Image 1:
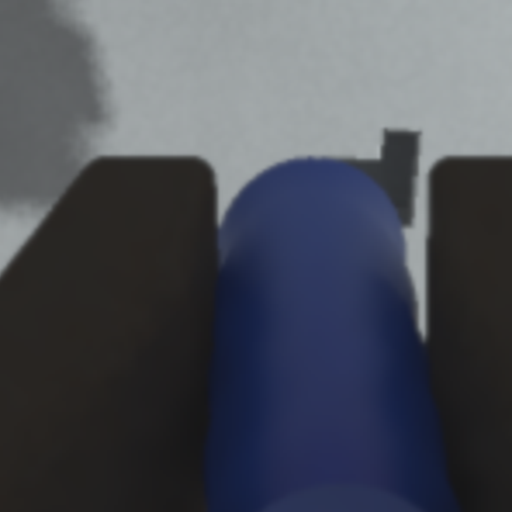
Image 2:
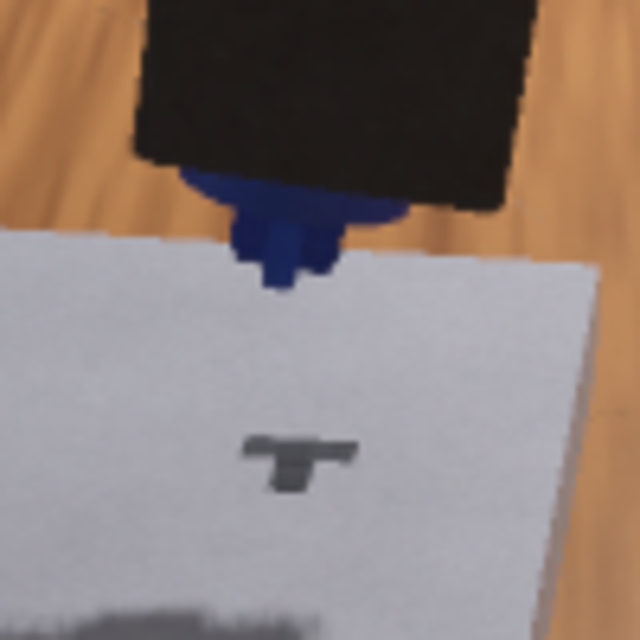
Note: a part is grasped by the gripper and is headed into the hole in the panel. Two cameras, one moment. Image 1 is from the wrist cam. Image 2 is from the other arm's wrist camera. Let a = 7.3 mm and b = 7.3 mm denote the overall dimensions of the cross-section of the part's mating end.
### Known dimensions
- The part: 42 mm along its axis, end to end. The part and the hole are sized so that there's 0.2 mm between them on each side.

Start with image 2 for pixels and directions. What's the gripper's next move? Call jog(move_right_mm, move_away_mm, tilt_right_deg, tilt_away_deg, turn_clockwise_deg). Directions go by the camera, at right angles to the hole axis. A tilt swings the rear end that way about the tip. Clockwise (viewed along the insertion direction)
jog(0.8, 4.0, -9, -3, 5)
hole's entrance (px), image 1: (366,175)
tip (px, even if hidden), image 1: (307,225)
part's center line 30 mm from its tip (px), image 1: (326,472)
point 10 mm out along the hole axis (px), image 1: (367,209)
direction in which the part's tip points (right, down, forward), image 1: [-0.08, -0.27, 0.96]
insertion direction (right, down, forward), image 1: [-0.01, -0.11, 0.99]
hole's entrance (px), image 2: (293,464)
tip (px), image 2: (280,273)
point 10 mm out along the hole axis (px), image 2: (292,329)
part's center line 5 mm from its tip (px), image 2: (292,201)
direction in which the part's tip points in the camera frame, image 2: [-0.19, 0.91, 0.38]
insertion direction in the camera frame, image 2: [-0.03, 0.89, 0.45]
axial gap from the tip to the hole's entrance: 16 mm
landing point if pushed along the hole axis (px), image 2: (281,492)
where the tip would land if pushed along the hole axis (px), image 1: (314,169)
